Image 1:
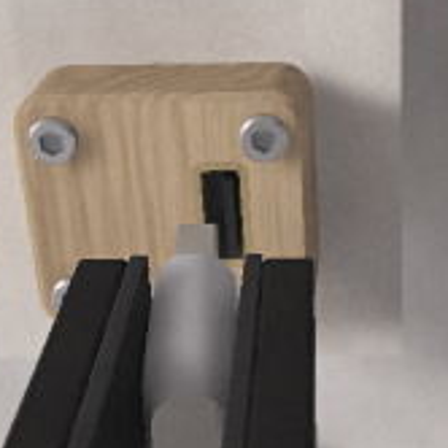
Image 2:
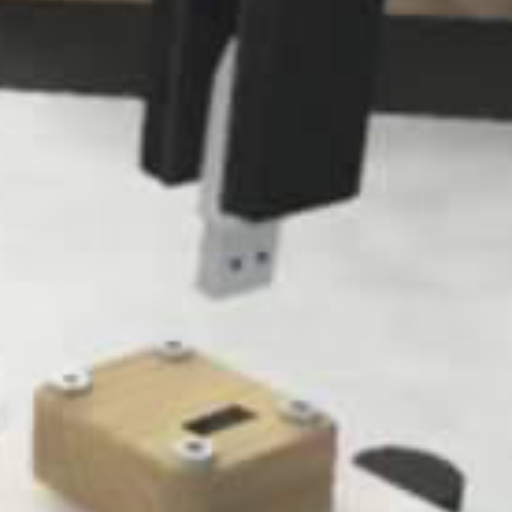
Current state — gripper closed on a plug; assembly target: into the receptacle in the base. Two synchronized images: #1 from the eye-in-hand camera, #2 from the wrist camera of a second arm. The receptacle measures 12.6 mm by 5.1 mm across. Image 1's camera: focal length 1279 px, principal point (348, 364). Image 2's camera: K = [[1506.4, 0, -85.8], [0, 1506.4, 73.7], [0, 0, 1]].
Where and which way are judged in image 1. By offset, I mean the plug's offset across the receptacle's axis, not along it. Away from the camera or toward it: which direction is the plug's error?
Toward the camera.

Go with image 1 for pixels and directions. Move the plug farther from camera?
Yes

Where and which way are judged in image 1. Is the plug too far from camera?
No

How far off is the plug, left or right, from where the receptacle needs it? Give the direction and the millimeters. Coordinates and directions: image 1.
1 mm left

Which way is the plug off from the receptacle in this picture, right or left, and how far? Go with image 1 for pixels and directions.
Left, 1 mm

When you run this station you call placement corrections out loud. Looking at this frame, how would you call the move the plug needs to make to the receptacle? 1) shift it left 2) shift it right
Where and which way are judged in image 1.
2

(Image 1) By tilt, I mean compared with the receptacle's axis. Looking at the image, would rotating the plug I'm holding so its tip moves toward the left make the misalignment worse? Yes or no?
Yes

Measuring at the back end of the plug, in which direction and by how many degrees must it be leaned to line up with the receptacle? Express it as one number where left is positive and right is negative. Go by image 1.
+6.4°

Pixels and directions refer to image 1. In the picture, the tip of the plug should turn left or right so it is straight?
right
